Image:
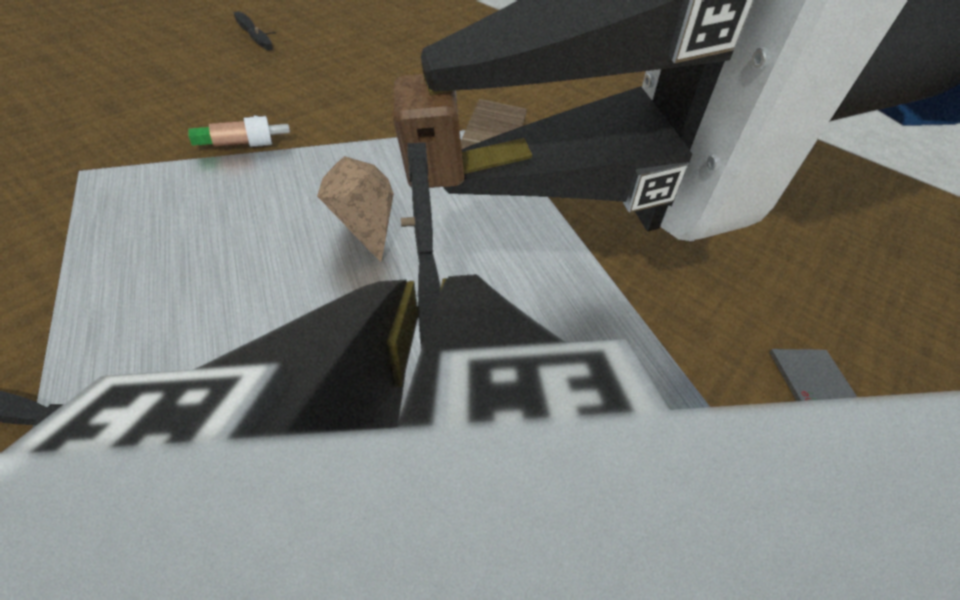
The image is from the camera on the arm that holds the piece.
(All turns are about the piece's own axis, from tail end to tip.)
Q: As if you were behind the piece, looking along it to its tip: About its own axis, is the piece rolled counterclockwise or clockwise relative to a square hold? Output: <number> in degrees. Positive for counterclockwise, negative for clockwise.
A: -10
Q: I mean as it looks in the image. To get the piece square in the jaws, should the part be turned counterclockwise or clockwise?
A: Counterclockwise
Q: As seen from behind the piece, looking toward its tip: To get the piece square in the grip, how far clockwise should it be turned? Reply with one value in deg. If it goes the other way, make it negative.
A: -10
